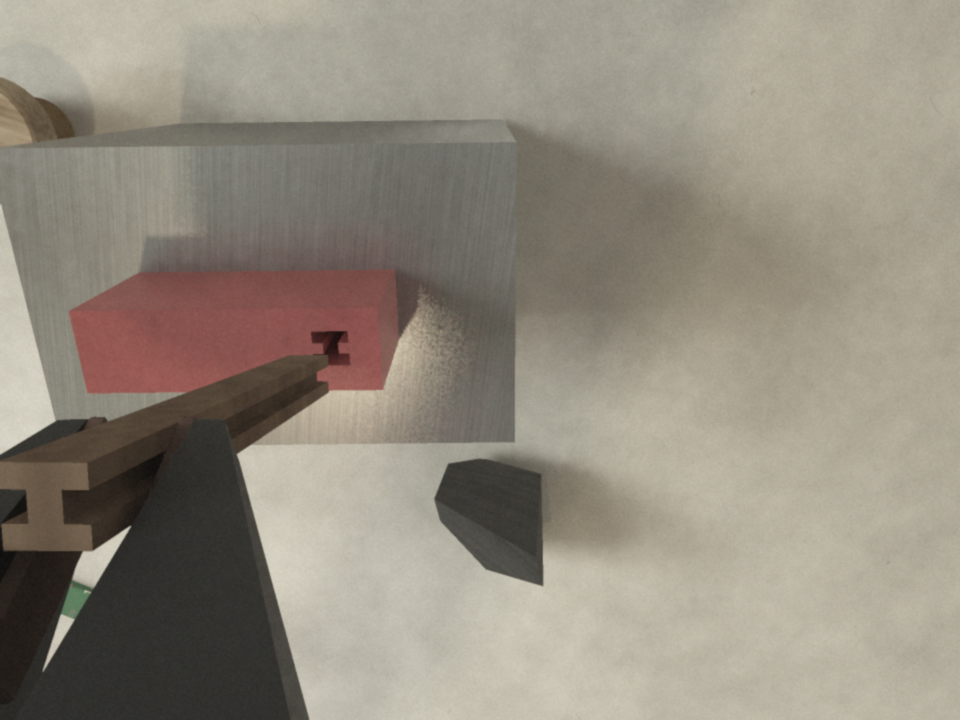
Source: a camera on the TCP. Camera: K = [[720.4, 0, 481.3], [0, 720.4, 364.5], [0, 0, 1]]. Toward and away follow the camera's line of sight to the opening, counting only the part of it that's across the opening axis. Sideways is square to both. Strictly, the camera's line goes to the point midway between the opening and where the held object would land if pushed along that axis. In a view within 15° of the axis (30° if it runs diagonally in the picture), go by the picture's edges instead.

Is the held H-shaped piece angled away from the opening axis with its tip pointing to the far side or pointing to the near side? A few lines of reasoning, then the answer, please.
Tip at (309, 373)
50 mm back along its center line: (206, 425)
If it were straight, that would be at (224, 516)
The difference has a component of 66.2 px to the near side
At about 6.63 px/mm, that's 66.2 / 6.63 = 10.0 mm
Its tail end leans asin(10.0 / 50) = 12° that way, so its tip points to the far side
So: Far side
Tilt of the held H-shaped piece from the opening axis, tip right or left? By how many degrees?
9° right
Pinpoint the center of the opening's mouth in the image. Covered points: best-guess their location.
(330, 348)
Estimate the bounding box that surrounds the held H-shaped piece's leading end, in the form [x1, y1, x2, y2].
[290, 354, 328, 392]
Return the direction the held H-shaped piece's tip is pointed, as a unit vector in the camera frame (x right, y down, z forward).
[0.02, -0.12, 0.99]
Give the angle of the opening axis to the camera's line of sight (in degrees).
23
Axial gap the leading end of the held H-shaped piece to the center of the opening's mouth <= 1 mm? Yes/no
No
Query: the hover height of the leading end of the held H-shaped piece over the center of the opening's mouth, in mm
15.8
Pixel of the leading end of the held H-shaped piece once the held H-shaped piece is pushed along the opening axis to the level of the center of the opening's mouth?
(325, 346)
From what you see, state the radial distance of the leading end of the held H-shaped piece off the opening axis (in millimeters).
1.2
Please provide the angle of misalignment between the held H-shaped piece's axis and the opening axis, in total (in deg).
15
